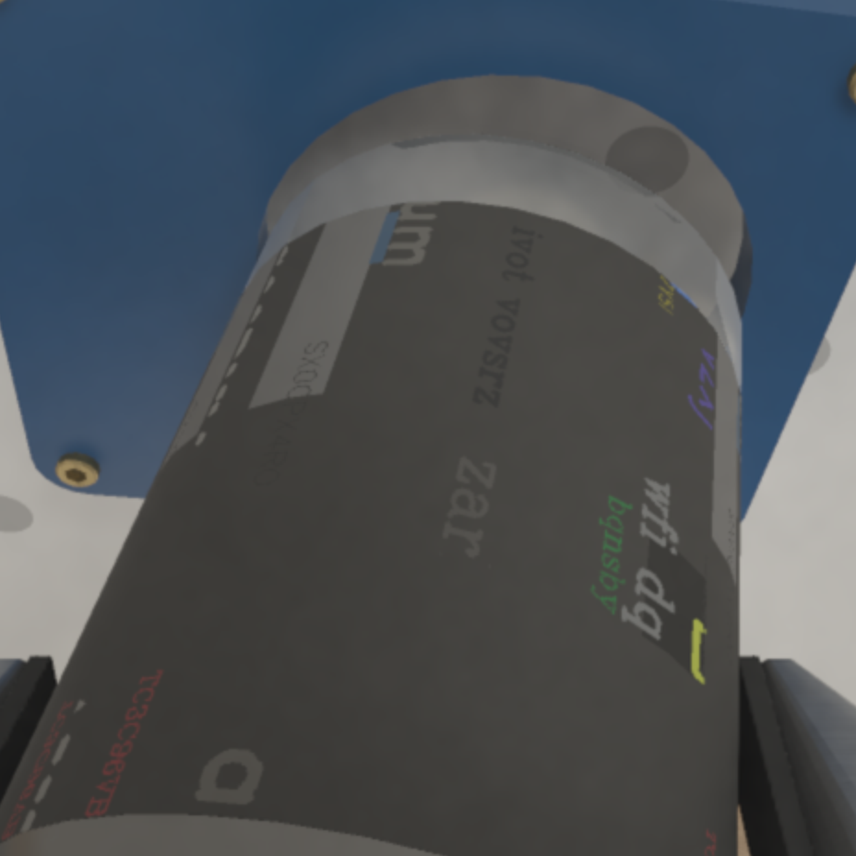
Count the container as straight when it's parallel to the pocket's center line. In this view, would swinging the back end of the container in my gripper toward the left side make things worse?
Yes
